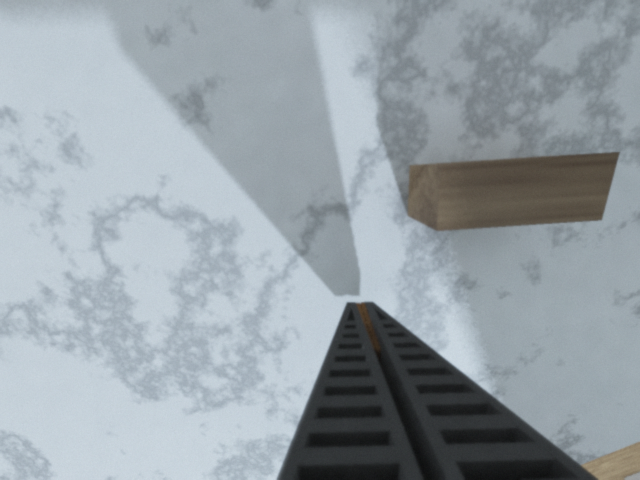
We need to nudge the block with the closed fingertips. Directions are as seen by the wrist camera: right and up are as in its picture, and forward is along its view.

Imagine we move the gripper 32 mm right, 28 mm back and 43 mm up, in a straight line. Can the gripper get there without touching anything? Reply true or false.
false
